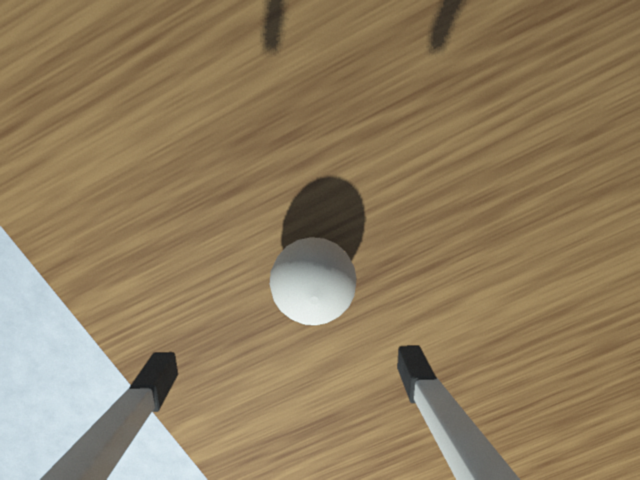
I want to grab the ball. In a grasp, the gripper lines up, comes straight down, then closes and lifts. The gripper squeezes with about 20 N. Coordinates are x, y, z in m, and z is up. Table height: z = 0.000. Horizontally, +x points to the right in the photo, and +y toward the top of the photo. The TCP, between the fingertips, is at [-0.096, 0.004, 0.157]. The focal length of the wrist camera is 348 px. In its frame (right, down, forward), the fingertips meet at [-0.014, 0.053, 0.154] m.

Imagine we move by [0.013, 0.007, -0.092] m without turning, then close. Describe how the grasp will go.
The fingers miss it, and close on air.

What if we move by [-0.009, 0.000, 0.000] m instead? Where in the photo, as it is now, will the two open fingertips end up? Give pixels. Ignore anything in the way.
[156, 364] and [377, 357]

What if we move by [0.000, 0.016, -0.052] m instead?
[206, 280] and [376, 277]
